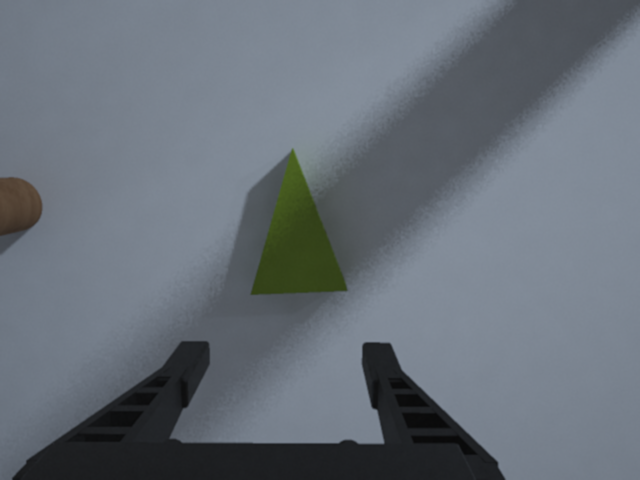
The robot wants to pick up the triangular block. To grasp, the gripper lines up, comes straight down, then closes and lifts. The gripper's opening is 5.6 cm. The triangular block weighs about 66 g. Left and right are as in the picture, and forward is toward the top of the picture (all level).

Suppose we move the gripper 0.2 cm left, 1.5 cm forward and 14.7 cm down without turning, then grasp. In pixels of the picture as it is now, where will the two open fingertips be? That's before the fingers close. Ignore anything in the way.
(256, 242) and (337, 243)

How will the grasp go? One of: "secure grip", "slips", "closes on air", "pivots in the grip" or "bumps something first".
secure grip
